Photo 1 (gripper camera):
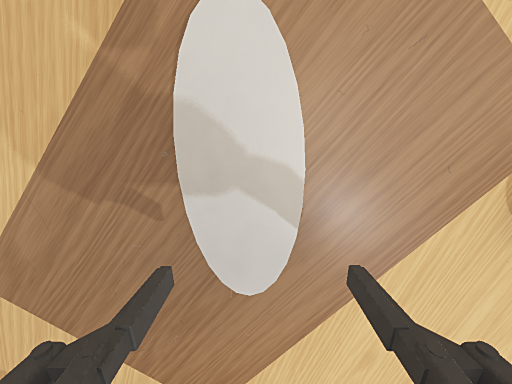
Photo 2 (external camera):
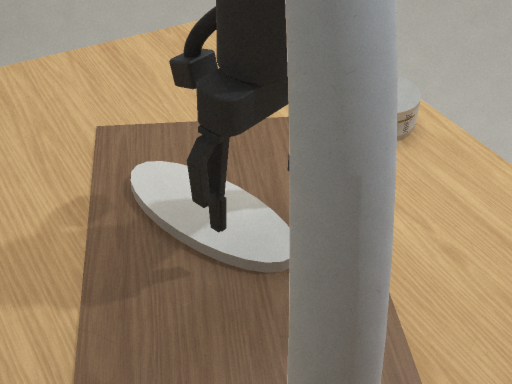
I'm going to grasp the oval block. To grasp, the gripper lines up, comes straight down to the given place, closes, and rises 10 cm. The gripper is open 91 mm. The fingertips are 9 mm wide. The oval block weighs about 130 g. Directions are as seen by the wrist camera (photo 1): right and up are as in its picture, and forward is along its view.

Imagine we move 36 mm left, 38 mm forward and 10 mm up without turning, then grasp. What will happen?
A finger hits the oval block on the way in.

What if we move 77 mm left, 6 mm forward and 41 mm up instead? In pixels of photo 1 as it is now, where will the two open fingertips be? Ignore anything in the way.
(42, 196) and (203, 195)

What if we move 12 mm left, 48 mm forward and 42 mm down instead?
(185, 301) and (301, 301)

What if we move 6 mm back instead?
(168, 280) and (352, 279)

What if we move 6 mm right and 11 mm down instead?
(185, 295) and (359, 295)
